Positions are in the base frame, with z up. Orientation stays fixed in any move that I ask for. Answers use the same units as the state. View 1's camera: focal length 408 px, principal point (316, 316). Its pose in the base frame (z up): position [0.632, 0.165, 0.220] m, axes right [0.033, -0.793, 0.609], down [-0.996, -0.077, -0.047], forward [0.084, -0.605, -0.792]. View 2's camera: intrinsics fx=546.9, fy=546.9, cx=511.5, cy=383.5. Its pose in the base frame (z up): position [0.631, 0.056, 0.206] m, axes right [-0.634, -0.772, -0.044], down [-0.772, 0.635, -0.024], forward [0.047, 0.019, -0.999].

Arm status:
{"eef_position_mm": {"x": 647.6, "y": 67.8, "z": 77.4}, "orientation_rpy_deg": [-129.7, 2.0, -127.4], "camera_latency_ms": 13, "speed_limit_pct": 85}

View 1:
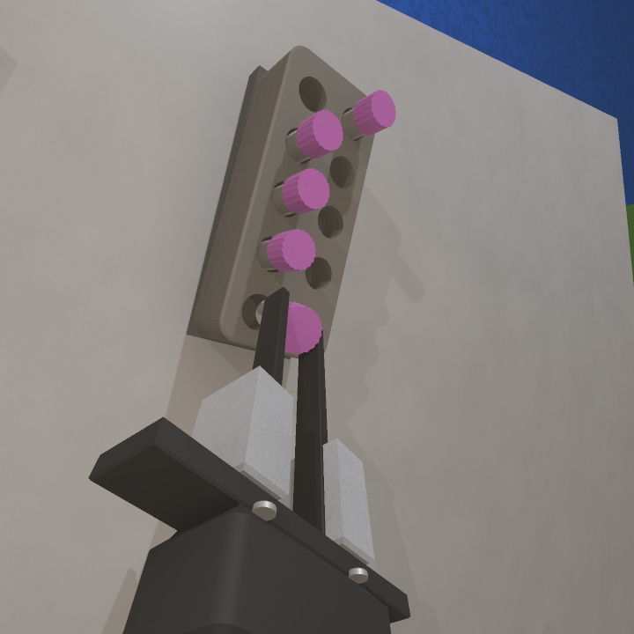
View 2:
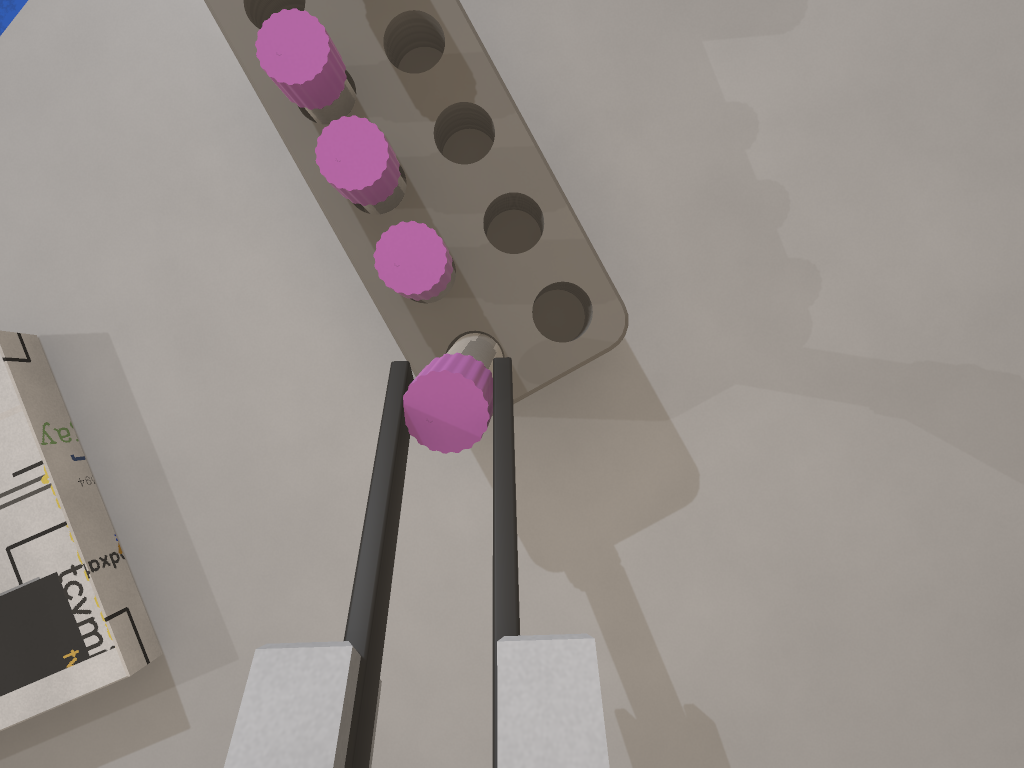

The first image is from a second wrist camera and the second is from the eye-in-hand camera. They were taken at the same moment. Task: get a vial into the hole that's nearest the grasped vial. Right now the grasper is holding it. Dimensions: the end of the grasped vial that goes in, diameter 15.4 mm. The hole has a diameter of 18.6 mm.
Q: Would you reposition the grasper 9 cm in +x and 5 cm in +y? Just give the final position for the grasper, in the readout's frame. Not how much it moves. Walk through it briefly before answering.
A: Now at {"x": 647.6, "y": 67.8, "z": 77.4}
Move by {"x": 90.0, "y": 50.0, "z": 0.0}
x: 647.6 + 90.0 = 737.6
y: 67.8 + 50.0 = 117.8
z: 77.4 + 0.0 = 77.4
So: {"x": 737.6, "y": 117.8, "z": 77.4}
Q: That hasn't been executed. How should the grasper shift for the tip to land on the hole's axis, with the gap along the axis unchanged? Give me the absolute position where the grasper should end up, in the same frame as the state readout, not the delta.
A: {"x": 647.9, "y": 69.4, "z": 77.4}
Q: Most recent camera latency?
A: 13 ms
